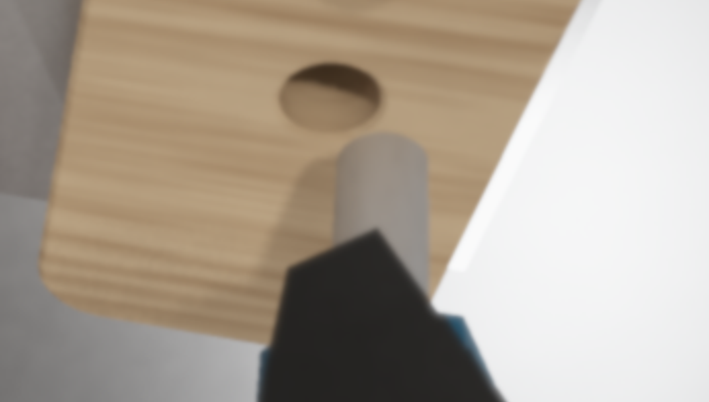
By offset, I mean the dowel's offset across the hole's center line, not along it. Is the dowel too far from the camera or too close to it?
Too close to the camera, by 2 mm.

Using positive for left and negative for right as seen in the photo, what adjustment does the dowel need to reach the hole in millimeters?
+5 mm
